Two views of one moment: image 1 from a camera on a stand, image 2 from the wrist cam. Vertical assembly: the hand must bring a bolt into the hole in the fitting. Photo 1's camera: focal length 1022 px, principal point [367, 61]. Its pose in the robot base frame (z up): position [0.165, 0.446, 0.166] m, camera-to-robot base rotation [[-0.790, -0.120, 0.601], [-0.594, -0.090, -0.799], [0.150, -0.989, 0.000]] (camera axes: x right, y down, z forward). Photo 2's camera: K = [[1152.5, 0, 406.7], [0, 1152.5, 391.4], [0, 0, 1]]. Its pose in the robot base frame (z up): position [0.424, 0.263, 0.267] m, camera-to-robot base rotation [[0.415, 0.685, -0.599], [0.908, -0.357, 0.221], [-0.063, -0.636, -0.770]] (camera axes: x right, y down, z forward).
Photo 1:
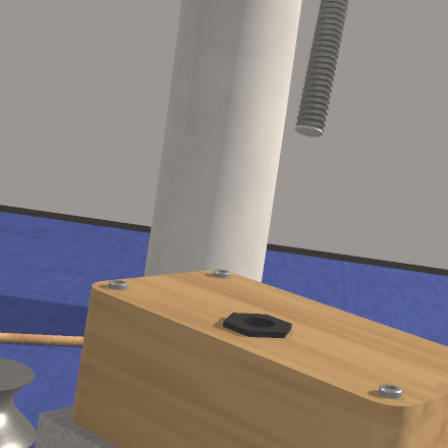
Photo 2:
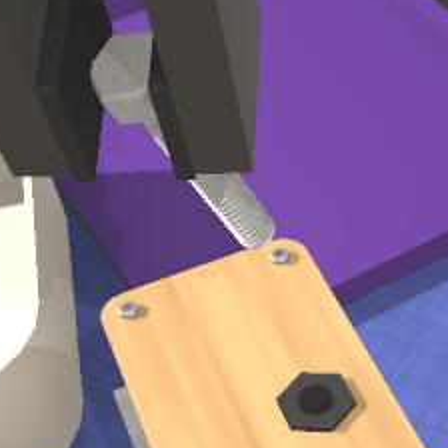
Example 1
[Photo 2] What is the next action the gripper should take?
Swing the bolt's tail end 15° right and 16° away from the camera, pivoting on its leading end. Move the bolt 3.7 mm right and 2.1 mm toward the camera. Then push it straight in.
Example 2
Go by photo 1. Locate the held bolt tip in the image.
[309, 132]
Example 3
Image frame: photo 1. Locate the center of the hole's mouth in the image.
[258, 322]
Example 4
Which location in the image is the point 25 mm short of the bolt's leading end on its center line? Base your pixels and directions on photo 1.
[331, 18]
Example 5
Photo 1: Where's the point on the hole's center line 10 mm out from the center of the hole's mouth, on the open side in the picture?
[265, 272]
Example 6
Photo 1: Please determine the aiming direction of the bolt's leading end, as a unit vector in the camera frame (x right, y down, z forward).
[-0.16, 0.92, -0.36]
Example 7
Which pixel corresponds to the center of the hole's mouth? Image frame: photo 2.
[315, 399]
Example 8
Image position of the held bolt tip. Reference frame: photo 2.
[257, 232]
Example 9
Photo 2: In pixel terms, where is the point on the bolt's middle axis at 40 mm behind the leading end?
[133, 73]
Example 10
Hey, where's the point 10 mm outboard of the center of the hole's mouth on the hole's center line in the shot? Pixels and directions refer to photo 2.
[308, 362]
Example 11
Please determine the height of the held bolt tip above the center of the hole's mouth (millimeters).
38.5 mm
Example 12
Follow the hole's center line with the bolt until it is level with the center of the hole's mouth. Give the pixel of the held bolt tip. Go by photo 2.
[293, 394]
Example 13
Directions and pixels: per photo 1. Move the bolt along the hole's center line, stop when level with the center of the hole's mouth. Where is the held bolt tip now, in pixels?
[279, 324]
